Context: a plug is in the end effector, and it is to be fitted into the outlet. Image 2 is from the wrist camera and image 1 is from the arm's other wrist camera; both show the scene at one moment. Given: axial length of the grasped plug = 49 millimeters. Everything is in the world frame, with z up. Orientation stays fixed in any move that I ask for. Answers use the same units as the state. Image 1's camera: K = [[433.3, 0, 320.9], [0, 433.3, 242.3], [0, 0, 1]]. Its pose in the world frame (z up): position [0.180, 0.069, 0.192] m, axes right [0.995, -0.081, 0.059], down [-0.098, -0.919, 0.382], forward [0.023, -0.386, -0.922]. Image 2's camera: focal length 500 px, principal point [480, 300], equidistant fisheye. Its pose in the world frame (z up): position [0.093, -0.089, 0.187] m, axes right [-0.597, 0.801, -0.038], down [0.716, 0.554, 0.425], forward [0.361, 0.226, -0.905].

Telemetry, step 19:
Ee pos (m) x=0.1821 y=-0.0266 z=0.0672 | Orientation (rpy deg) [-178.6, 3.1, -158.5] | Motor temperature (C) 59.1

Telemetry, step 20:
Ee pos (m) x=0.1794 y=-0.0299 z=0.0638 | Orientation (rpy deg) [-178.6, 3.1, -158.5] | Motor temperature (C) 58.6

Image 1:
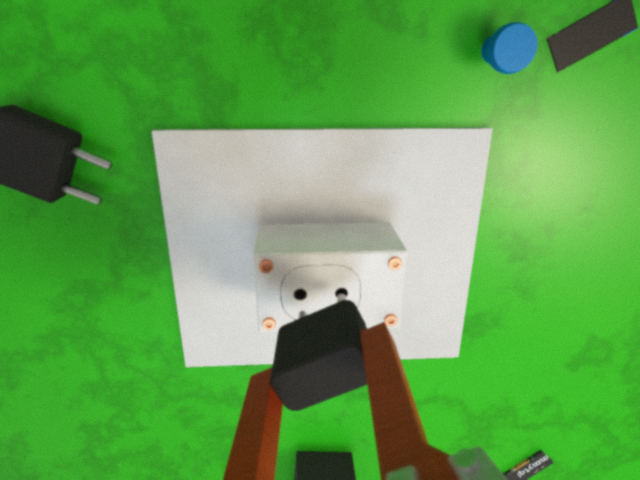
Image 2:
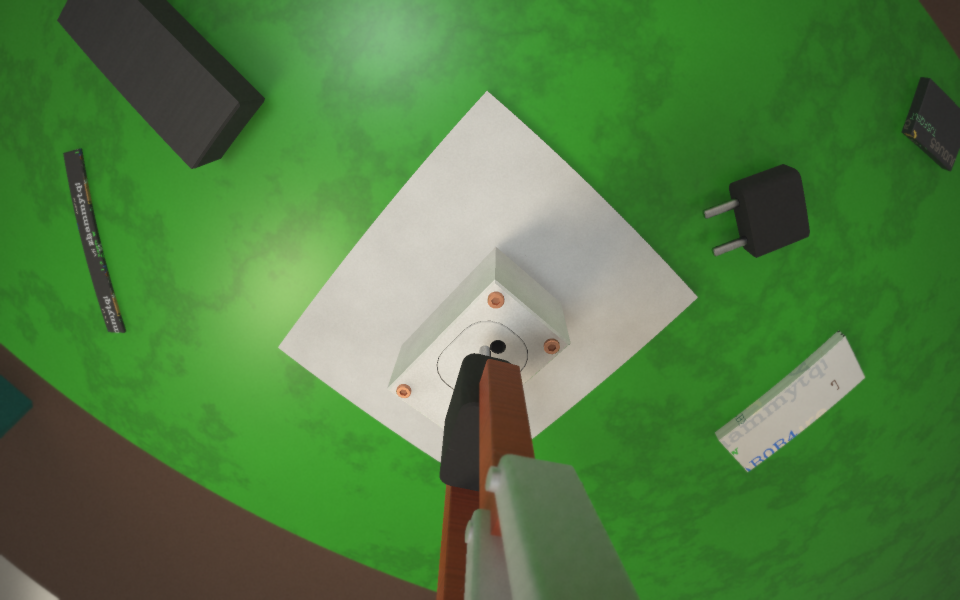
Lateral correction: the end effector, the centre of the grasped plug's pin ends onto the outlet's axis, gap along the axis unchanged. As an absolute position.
x=0.1795 y=-0.0284 z=0.0638
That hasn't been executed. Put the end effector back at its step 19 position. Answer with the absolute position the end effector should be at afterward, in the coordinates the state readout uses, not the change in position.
x=0.1821 y=-0.0266 z=0.0672
